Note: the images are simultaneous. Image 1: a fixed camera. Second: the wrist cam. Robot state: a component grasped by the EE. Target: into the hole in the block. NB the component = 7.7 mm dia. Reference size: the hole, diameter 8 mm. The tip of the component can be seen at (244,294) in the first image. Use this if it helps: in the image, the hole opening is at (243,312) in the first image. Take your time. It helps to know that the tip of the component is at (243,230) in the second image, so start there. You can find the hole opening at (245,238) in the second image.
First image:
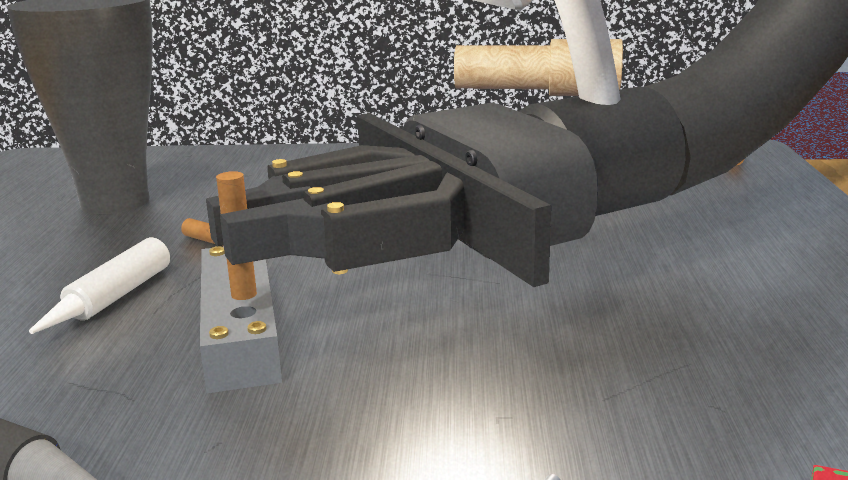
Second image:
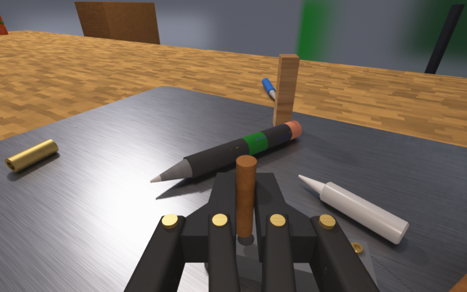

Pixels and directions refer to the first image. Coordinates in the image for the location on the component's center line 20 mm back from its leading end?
(236,233)
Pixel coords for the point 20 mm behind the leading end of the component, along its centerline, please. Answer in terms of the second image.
(245,197)
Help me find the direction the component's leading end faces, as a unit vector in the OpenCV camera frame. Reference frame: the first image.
[0.03, 0.92, 0.39]
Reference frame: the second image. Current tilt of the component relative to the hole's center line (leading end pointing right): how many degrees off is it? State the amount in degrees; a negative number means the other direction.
0
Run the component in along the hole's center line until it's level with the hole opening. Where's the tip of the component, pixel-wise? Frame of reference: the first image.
(246,313)
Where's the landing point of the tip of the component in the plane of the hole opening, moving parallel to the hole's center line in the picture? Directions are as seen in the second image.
(243,239)
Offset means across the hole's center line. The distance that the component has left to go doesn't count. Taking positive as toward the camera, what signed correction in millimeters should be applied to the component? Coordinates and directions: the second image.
-1 mm
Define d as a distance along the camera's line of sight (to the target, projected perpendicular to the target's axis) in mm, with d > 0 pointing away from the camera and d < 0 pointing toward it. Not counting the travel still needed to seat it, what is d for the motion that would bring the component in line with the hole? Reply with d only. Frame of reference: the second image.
1
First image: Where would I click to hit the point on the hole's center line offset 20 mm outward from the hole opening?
(236,252)
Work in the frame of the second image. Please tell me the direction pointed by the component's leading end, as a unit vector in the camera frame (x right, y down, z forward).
[-0.01, 0.86, 0.50]
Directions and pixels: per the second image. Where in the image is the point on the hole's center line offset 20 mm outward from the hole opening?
(247,207)
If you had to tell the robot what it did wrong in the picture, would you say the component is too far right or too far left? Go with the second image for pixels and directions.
I'd say it's too far left.
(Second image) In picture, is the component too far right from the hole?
No
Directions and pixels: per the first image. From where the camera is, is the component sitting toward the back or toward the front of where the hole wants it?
front
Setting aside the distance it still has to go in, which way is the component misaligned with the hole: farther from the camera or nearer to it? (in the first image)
Nearer
